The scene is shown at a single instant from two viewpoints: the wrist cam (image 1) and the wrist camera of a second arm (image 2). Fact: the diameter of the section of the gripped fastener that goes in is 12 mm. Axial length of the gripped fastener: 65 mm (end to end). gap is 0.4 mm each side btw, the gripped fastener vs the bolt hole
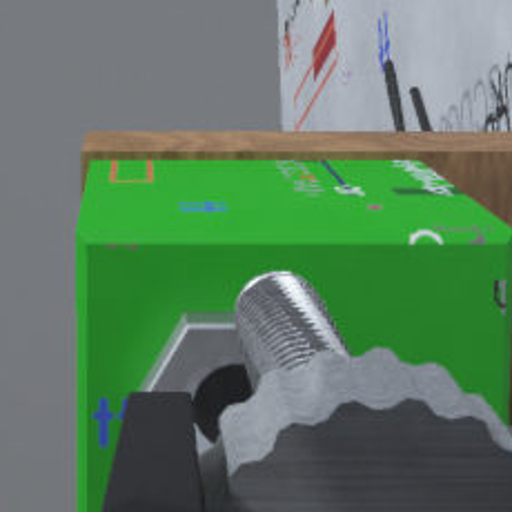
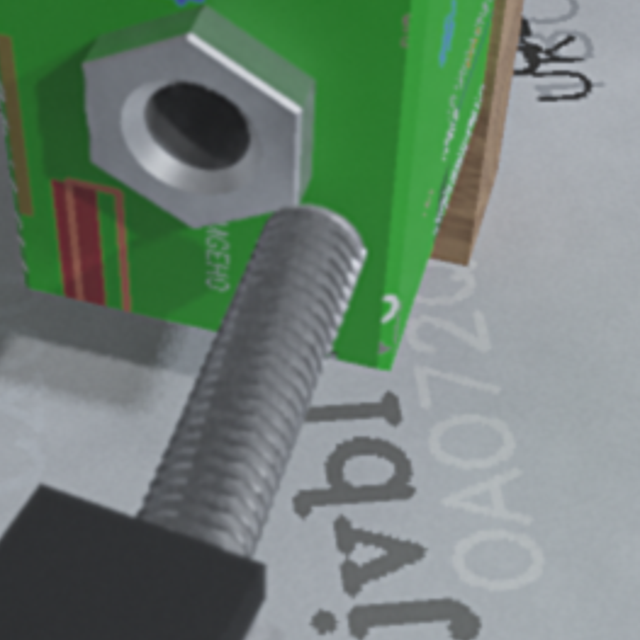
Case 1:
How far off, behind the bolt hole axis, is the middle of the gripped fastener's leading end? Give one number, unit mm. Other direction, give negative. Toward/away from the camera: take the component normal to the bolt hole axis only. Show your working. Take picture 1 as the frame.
Picture 1: tip at (277, 313), bolt hole at (238, 413)
Picture 2: tip at (314, 241), bolt hole at (191, 138)
Let g be the gap along the axis, d the offset away from picture 1's camera, and s the offset to the right in picture 1
s ≈ 9.0 mm
In picture 1 it looks -11.2 mm out along the axis: 0.39 g + 0.92 d - 0.06 s = -11.2
In picture 2 it looks 3.9 mm out along the axis: 0.71 g + 0.43 d + 0.56 s = 3.9
Solving: g = 7.3 mm, d = -14.7 mm
Answer: -14.7

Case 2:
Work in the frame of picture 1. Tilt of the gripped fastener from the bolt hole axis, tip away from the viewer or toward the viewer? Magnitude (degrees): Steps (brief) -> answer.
If it were straight, the gripped fastener would be seen about 19° from end-on
It's seen about 19° from end-on
Its back end leans 19 - 19 = 0°
Answer: 0°

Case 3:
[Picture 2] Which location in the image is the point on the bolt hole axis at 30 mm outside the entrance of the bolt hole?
(96, 325)

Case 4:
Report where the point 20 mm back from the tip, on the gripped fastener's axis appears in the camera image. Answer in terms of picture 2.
(261, 372)

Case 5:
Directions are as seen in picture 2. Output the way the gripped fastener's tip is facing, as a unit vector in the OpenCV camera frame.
[0.27, -0.71, 0.65]

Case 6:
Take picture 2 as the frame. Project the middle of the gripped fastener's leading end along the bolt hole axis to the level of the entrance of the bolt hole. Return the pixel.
(332, 197)

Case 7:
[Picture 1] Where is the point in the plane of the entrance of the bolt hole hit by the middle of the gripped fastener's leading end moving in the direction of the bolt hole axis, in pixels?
(271, 296)
